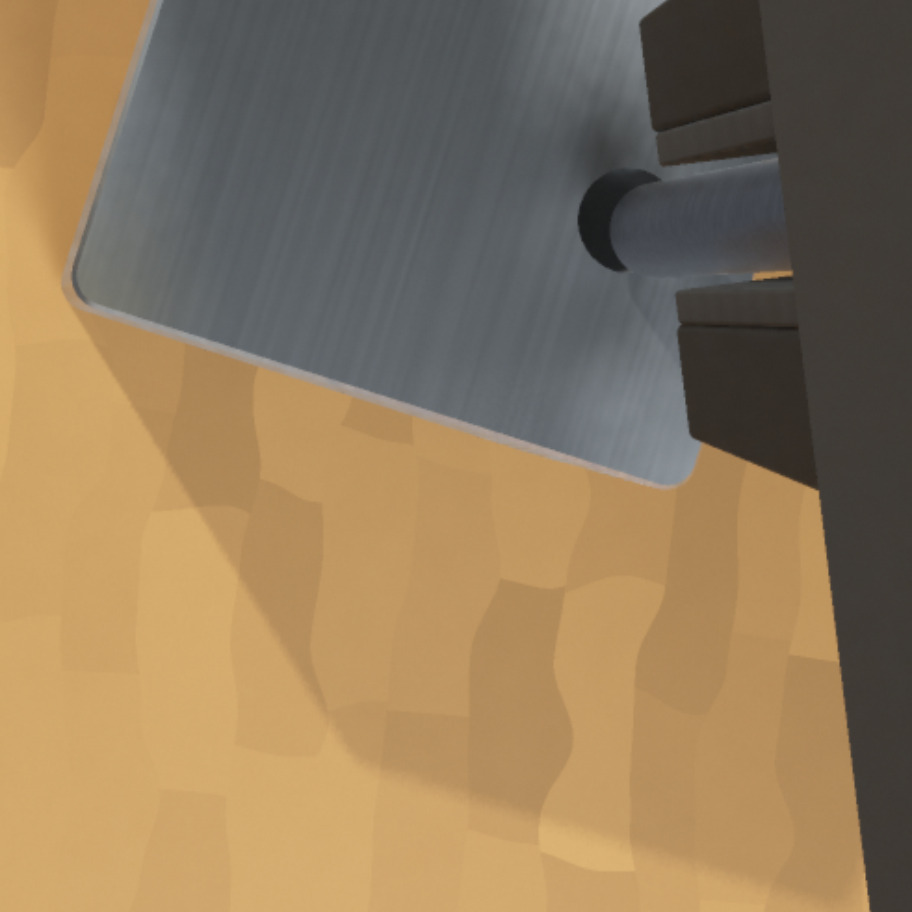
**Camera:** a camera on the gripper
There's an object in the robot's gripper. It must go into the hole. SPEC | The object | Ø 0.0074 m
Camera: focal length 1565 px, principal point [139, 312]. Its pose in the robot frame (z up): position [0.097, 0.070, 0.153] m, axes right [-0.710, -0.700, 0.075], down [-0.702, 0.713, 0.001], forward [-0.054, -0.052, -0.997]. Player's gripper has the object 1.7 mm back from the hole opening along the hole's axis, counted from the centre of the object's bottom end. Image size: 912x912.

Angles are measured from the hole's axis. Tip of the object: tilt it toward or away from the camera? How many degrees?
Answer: Away, 3°
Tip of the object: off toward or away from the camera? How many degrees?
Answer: Toward, 3°
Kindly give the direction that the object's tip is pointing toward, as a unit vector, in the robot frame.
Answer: [0.03, 0.03, -1.00]
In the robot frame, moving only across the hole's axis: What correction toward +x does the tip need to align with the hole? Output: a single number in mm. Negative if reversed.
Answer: 1
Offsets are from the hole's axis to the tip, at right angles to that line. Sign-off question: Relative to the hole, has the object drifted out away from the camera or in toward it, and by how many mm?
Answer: Out away from the camera, 1 mm
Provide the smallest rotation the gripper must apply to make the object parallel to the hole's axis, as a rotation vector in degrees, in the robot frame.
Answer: [-2, 2, 0]
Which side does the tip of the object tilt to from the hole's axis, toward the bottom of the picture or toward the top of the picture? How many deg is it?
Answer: 0°
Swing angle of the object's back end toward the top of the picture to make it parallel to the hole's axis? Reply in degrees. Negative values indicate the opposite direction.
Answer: 0
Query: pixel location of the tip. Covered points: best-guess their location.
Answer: [651, 231]
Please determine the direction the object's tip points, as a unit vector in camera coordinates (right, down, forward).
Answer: [-0.12, 0.01, 0.99]
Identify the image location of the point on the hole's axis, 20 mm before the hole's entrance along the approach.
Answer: [745, 203]
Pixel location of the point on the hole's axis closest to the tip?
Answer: [637, 219]
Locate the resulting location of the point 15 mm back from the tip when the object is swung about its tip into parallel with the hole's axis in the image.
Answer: [739, 220]
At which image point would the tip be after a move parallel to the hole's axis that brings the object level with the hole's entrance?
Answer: [642, 232]
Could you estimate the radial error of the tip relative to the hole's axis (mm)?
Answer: 1 mm
